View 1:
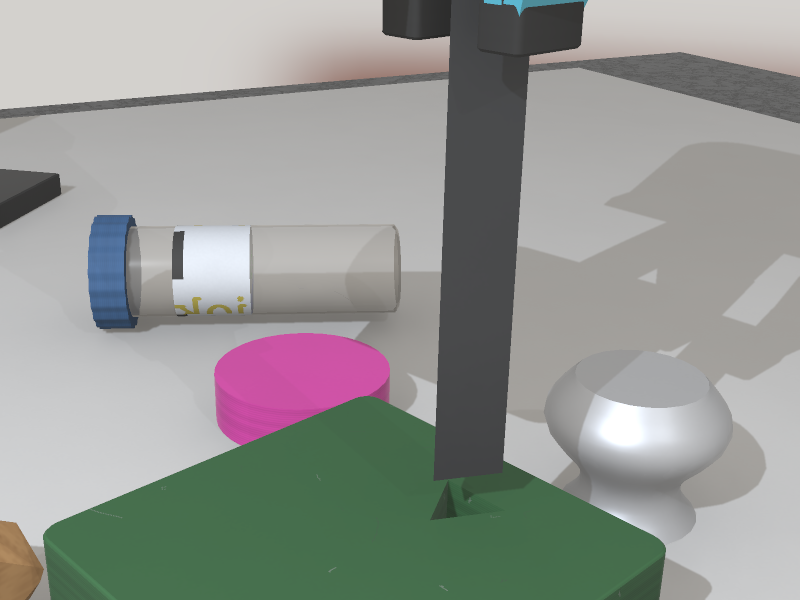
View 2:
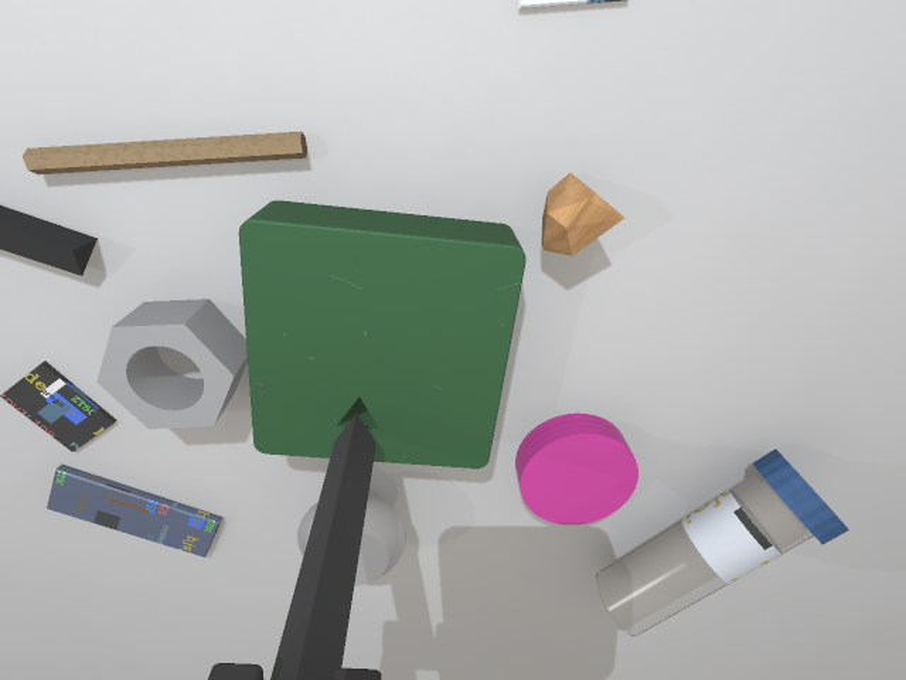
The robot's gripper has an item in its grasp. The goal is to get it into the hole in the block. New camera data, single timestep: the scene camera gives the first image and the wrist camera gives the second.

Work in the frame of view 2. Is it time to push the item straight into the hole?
Yes. It's lined up and straight, so slide it straight in.
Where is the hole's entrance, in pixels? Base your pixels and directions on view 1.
x=461, y=503
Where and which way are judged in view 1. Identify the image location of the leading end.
x=462, y=466
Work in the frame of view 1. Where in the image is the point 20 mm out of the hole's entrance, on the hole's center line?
x=465, y=408
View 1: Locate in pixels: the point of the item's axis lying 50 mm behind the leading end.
x=474, y=205
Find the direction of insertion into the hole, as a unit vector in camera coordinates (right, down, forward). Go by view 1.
[-0.02, 0.93, 0.38]
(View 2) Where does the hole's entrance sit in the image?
x=358, y=417
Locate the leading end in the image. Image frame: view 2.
x=356, y=432
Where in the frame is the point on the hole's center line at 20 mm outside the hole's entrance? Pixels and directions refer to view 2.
x=349, y=457
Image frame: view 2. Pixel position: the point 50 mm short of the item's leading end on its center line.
x=326, y=567
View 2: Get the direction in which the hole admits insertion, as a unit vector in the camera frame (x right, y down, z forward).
[-0.02, -0.45, 0.89]
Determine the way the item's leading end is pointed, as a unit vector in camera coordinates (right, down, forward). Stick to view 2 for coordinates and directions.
[-0.02, -0.45, 0.89]
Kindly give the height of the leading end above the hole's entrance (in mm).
7.9 mm
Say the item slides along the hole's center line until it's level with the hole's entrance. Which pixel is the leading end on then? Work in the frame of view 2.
x=359, y=417
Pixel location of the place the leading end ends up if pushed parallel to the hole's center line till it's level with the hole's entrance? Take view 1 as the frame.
x=460, y=502
